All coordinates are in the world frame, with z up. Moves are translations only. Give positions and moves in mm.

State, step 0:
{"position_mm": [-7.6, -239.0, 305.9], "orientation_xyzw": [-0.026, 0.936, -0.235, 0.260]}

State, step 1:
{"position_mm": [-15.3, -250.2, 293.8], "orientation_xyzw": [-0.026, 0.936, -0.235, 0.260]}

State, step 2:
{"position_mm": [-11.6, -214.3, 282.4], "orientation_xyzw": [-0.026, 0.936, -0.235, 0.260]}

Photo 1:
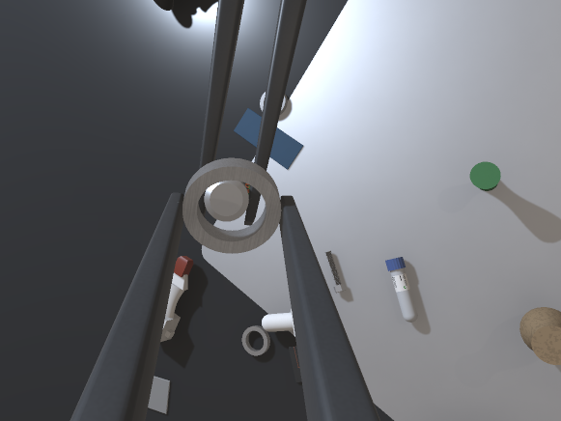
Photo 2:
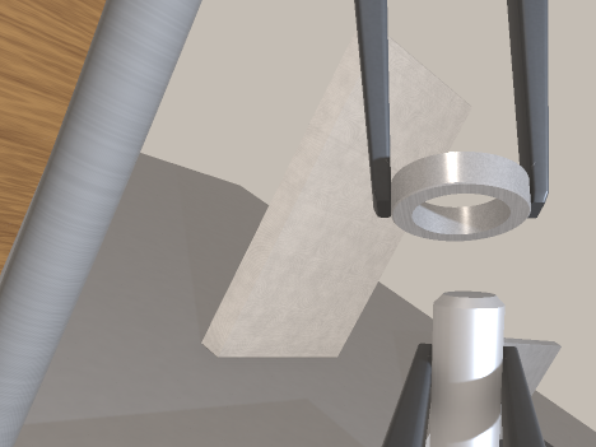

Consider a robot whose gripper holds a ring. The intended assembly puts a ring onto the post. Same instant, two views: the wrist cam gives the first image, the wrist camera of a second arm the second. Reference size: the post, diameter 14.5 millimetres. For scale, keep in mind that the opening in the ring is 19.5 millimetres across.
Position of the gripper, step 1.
[-15.3, -250.2, 293.8]

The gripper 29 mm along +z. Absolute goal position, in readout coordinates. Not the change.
[-11.6, -214.3, 311.4]
